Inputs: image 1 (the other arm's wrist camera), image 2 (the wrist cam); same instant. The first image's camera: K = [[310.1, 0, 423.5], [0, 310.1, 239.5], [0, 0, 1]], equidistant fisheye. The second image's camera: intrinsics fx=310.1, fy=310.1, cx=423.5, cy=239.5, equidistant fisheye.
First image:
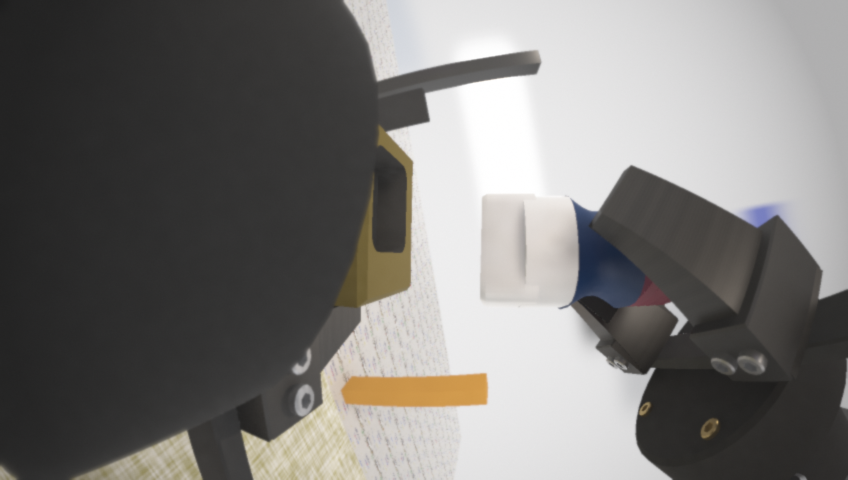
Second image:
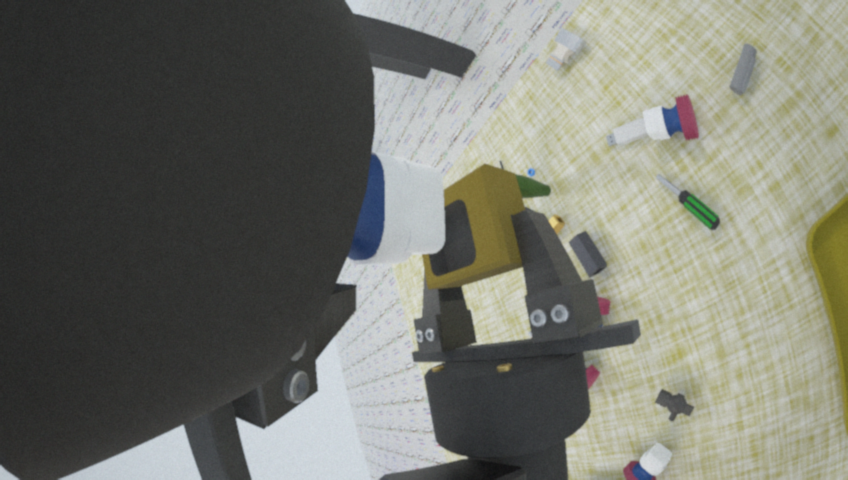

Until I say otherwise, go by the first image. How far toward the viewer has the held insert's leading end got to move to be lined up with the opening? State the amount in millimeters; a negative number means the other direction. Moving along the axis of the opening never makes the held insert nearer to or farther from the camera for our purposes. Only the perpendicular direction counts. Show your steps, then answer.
The first image: tip at (483, 254), opening at (392, 203)
The second image: tip at (418, 214), opening at (447, 239)
Let g be the gap along the axis, d the offset away from the first image's camera, and s the offset downward in the first image
s ≈ 13.5 mm
In the first image it looks 22.9 mm out along the axis: 0.94 g + 0.33 d - 0.03 s = 22.9
In the second image it looks -7.5 mm across the axis (down is positive): -0.91 d - 0.42 s = -7.5
Solving: g = 24.1 mm, d = 2.0 mm
So: 2.0

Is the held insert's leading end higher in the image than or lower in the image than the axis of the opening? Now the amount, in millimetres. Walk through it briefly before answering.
Tip at (483, 254), opening at (392, 203)
Gap along the axis ≈ 23.9 mm
Pushed straight in, it lands at (394, 253)
Its miss has a component of 50.2 px toward the bottom of the picture
Scale that way ≈ 3.7 px/mm
Offset = 50.2 / 3.7 = 13.6 mm
So: Lower, 13.6 mm

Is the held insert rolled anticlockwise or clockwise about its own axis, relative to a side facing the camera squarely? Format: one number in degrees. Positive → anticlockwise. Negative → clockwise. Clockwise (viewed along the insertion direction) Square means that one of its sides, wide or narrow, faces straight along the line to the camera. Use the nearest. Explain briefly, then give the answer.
Across its tip, its midline runs from (481, 302) to (483, 209)
Square to the camera, that would run from (482, 301) to (483, 207)
So it's rolled about 13° clockwise
So: -13

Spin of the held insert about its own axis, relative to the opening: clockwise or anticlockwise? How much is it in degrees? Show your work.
Across its tip, its midline runs from (481, 302) to (483, 209)
Matched to the opening, that would run from (482, 301) to (483, 207)
So it's rolled about 13° clockwise
So: Clockwise, 13 deg

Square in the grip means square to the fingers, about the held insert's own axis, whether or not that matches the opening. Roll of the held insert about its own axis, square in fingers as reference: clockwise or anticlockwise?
Anticlockwise

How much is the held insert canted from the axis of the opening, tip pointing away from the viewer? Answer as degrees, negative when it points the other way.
0

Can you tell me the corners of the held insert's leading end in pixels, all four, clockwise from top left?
(481, 190), (485, 224), (483, 305), (479, 297)

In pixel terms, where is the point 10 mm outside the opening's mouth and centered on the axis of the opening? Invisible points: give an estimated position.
(428, 202)

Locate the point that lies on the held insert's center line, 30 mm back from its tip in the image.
(595, 254)

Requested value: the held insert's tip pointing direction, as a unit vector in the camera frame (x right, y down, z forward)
[-0.97, 0.00, 0.23]

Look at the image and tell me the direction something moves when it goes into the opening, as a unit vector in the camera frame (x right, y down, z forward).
[-0.97, 0.00, 0.23]

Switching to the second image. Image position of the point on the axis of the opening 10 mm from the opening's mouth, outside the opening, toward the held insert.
(428, 238)

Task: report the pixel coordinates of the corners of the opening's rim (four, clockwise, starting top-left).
(422, 219), (463, 195), (478, 262), (432, 278)

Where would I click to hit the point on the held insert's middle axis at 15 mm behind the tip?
(377, 210)

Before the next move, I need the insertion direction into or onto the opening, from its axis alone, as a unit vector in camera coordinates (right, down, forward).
[0.78, 0.03, 0.62]

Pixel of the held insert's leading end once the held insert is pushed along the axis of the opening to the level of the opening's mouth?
(469, 219)

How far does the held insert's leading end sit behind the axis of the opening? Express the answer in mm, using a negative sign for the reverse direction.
-11.1

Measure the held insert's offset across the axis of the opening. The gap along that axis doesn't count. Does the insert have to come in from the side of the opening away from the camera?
No
